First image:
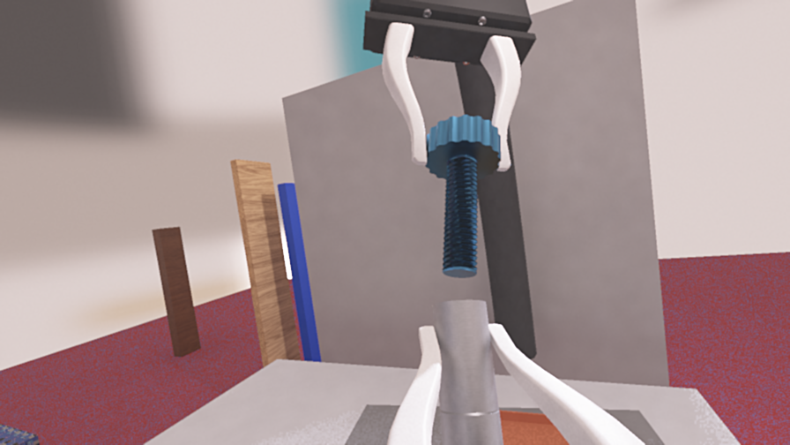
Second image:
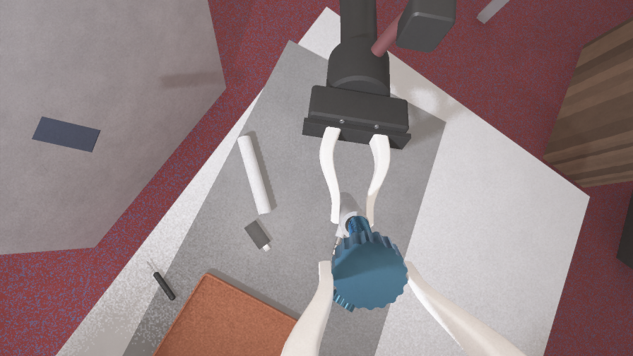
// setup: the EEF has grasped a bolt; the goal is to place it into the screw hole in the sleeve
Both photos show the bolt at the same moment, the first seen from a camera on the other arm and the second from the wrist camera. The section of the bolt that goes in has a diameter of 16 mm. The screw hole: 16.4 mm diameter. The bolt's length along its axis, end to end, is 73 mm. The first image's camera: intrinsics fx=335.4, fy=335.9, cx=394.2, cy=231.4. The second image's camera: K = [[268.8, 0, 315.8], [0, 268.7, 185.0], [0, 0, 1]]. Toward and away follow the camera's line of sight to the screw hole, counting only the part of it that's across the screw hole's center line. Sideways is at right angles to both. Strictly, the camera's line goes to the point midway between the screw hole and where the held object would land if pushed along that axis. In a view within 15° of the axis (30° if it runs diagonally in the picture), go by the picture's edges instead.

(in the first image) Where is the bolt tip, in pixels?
[459, 273]
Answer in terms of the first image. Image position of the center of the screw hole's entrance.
[458, 304]
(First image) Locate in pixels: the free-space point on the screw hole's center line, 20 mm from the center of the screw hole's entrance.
[454, 261]
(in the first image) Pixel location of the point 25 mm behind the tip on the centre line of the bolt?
[460, 222]
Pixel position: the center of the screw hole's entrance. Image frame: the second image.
[355, 225]
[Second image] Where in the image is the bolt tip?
[358, 224]
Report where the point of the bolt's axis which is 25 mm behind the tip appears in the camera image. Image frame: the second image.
[361, 238]
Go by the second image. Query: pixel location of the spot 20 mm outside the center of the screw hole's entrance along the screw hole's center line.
[360, 234]
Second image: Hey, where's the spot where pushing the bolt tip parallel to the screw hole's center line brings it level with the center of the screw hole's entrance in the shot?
[355, 219]
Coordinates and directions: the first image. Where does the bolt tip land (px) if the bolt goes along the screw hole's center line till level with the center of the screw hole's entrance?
[462, 302]
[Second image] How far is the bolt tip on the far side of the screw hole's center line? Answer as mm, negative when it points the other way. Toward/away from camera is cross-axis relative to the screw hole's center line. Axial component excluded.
-4
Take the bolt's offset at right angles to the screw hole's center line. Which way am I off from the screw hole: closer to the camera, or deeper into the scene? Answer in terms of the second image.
Closer to the camera.
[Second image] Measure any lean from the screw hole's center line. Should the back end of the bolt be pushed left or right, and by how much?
Right, 6°
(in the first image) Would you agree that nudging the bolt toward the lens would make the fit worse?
Yes
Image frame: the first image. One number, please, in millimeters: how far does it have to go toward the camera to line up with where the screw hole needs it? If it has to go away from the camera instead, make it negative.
-5 mm
